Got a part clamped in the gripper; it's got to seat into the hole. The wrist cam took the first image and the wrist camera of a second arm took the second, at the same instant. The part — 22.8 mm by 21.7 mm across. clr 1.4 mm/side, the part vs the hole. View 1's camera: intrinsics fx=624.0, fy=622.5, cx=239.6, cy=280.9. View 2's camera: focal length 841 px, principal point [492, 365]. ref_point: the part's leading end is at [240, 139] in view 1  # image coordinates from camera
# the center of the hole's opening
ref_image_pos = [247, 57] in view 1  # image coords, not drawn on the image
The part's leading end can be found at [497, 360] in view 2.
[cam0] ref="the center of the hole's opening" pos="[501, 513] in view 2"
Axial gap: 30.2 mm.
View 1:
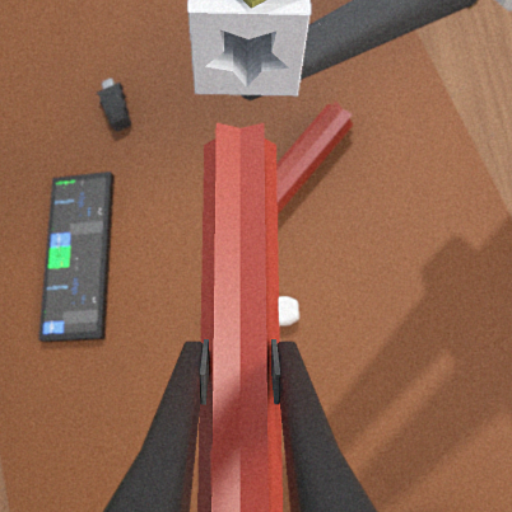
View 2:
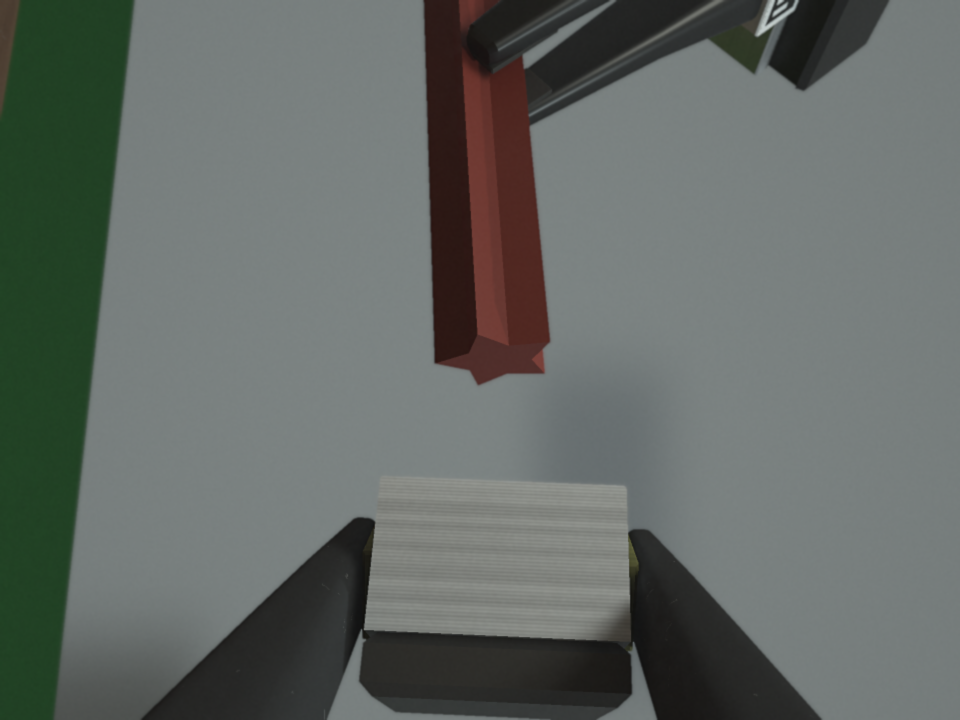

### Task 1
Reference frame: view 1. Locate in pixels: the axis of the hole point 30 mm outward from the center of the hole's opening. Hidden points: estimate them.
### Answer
[246, 134]
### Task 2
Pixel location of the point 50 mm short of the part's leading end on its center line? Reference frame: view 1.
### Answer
[240, 294]
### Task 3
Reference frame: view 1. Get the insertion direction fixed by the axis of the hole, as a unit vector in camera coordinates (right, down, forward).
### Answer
[0.01, -0.93, 0.38]
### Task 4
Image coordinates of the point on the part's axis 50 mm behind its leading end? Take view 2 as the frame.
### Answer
[483, 152]
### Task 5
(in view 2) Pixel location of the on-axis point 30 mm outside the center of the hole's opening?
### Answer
[508, 357]
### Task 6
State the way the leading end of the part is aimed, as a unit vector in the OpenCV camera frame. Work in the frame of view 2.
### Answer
[0.06, 0.90, -0.42]
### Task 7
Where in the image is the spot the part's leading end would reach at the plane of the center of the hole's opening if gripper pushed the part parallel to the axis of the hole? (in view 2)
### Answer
[490, 515]
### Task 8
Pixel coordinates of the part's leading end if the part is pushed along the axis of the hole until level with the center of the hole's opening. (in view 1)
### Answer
[241, 61]
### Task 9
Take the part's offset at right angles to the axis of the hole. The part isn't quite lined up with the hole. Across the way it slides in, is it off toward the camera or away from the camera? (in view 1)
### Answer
away
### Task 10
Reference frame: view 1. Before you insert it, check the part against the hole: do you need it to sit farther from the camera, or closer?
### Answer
Closer
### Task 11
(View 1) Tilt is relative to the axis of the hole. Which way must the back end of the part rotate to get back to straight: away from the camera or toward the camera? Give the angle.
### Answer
Toward the camera, 6°
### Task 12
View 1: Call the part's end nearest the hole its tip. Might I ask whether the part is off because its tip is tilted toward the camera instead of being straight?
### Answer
Yes
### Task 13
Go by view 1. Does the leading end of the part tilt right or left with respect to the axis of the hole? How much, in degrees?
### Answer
left, 1 deg
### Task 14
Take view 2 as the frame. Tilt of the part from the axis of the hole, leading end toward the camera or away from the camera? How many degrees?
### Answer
away, 1 deg
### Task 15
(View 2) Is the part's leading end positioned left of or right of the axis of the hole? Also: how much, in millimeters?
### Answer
left, 2.0 mm
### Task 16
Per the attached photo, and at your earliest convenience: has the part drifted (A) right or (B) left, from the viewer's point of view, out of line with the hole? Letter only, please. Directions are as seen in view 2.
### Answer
B
